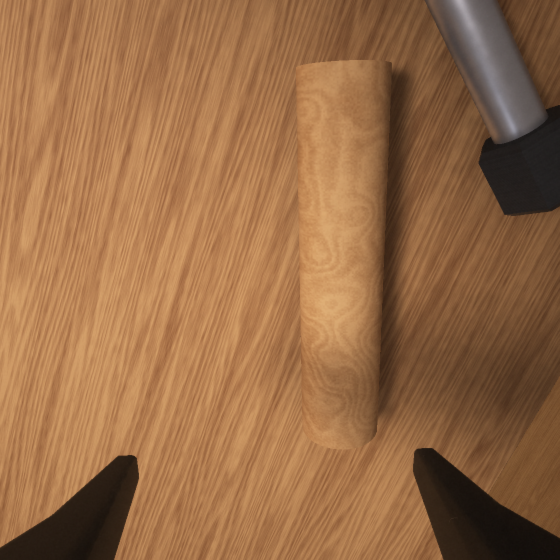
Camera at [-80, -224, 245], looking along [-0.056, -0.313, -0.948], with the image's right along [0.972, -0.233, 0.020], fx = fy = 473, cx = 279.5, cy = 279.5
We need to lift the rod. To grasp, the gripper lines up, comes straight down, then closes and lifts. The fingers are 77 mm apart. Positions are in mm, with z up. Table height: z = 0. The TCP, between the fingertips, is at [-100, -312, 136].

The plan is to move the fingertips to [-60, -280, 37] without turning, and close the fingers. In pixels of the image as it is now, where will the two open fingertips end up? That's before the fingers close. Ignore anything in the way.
[258, 240] and [428, 237]

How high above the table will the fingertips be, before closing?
37 mm

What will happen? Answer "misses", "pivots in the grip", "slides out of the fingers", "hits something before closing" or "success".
slides out of the fingers

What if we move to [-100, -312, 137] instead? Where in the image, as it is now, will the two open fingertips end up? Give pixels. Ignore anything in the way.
[137, 469] and [414, 463]

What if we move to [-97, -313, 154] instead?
[131, 519] and [447, 511]
